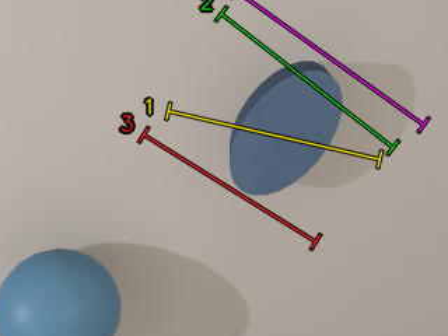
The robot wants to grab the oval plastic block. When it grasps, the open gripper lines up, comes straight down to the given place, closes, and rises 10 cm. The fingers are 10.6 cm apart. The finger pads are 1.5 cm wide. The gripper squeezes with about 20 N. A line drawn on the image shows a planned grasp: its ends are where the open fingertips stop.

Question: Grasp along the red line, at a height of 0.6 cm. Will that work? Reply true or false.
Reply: false
